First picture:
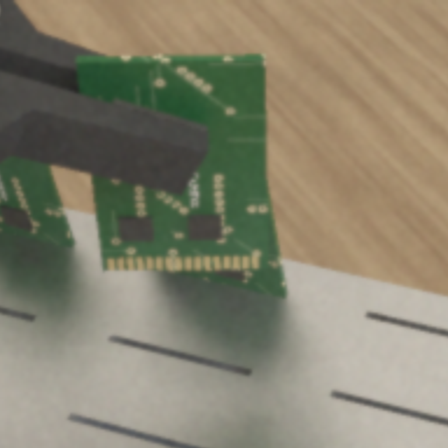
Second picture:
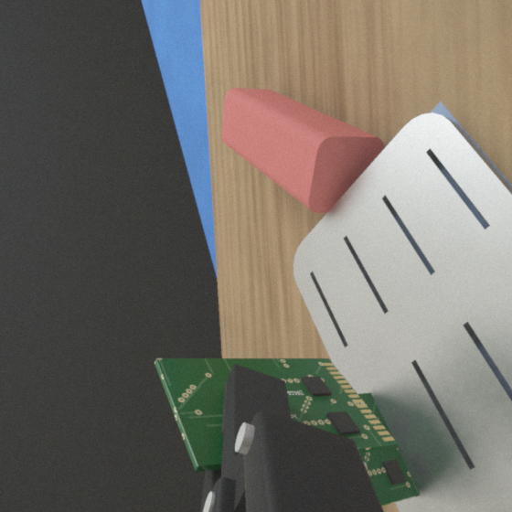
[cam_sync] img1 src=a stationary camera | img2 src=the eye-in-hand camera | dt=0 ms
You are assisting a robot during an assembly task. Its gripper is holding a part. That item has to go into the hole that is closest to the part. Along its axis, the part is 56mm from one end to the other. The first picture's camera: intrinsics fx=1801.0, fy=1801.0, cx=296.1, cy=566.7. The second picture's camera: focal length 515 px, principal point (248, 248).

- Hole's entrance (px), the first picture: (179, 355)
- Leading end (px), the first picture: (185, 267)
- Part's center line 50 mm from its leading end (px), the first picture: (172, 82)
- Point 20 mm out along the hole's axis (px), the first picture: (164, 300)
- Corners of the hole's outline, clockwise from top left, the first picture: (110, 334), (252, 369), (249, 376), (107, 340)
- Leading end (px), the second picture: (359, 399)
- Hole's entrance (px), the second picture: (441, 411)
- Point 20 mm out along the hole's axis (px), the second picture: (400, 416)
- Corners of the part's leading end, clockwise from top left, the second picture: (329, 358), (399, 444), (396, 448), (327, 362)
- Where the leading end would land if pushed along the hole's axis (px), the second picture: (427, 393)
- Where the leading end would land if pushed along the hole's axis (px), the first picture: (208, 358)

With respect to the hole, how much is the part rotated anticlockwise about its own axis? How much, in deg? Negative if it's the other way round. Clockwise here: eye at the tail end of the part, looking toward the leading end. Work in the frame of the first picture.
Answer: +22

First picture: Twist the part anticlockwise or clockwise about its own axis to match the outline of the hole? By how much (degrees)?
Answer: Clockwise, 22 degrees

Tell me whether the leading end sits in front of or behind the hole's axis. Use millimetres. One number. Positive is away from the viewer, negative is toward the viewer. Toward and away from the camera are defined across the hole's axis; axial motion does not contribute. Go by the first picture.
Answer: -3

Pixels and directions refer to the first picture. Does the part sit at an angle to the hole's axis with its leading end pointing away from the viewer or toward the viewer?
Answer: Toward

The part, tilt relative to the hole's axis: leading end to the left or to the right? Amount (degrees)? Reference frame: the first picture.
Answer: Left, 7 degrees

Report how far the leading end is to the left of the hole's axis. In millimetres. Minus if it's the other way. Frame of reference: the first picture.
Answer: -6

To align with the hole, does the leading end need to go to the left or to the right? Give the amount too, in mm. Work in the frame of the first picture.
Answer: Left, 6 mm
